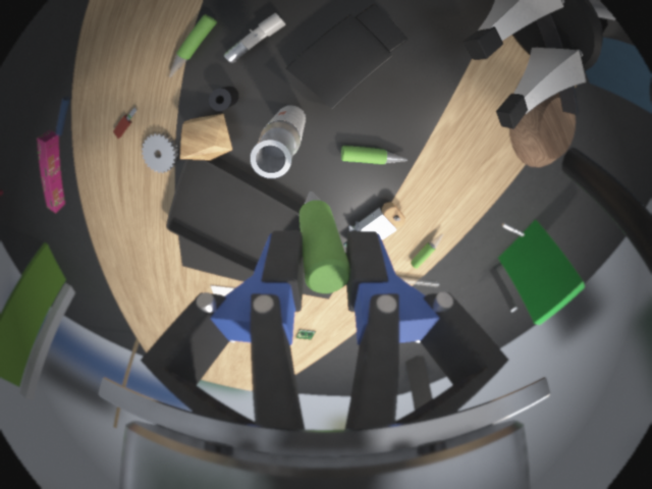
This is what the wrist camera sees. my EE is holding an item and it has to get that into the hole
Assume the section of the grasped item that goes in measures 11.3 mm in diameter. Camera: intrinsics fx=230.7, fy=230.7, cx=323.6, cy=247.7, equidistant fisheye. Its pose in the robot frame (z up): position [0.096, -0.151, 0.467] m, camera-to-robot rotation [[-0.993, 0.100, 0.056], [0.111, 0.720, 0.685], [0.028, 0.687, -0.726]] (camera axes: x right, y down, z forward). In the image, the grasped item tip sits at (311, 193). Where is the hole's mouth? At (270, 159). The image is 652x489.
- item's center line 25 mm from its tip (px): (316, 219)
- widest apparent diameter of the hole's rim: 30 px
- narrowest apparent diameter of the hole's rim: 28 px
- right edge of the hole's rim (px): (285, 162)
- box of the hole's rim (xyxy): [255, 145, 285, 173]
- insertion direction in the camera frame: [-0.03, -0.69, 0.73]
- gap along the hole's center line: 0.03 cm
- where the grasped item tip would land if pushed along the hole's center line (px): (311, 193)
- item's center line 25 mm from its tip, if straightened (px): (310, 225)

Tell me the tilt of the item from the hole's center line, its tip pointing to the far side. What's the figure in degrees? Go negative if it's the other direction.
7

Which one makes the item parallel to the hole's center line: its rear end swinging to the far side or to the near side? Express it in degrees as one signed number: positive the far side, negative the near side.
7

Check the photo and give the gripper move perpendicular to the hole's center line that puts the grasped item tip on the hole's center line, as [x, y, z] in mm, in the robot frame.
[15.5, -20.1, 0.0]

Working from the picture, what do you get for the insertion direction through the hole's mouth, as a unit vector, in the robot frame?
[0.00, 0.00, -1.00]

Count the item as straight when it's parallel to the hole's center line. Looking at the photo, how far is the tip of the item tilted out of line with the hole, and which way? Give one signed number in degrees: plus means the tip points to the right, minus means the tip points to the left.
-4°

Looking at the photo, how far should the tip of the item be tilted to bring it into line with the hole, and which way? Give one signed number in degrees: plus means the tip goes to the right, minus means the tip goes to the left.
4°

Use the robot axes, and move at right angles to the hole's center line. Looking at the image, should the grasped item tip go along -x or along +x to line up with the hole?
+x

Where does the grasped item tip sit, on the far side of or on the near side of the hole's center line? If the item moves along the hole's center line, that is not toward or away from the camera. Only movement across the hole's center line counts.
far side

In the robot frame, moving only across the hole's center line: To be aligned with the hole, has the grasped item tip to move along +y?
no
